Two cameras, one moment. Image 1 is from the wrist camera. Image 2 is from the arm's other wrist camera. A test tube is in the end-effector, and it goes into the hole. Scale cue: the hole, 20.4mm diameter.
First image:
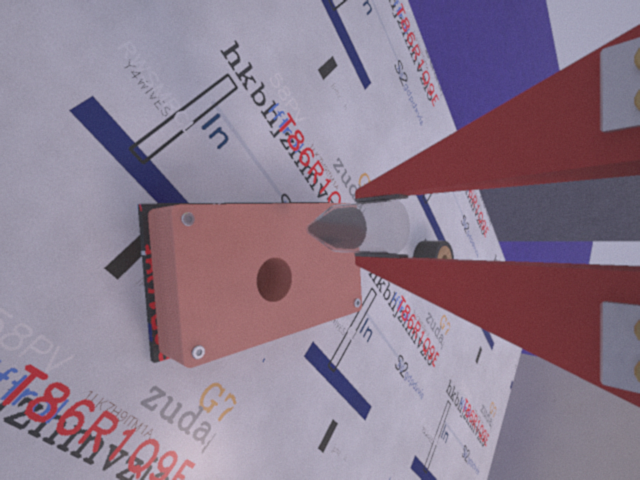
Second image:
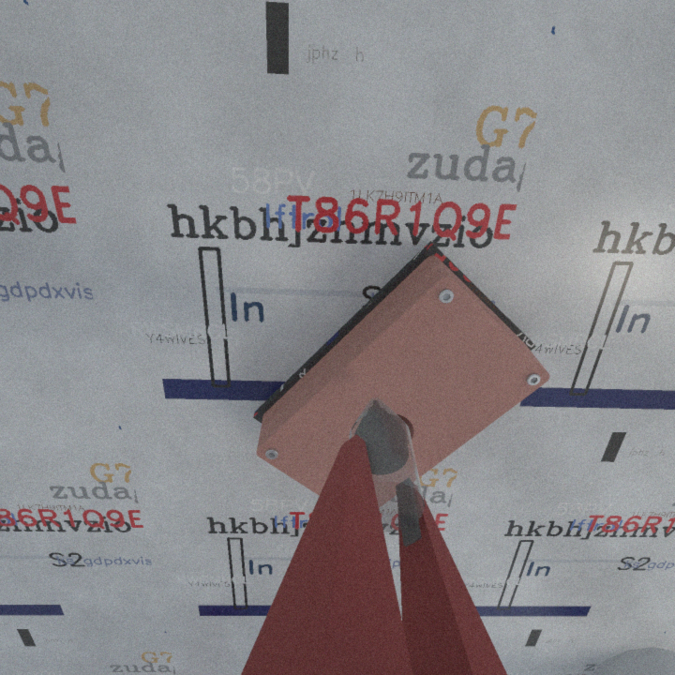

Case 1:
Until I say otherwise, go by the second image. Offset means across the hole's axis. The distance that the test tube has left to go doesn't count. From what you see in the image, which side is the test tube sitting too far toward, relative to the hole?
The left
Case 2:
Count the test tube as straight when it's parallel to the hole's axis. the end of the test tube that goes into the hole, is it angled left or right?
right
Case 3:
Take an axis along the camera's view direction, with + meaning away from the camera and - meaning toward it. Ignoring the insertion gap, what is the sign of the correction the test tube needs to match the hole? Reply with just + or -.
+
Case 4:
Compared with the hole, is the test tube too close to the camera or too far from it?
Too close
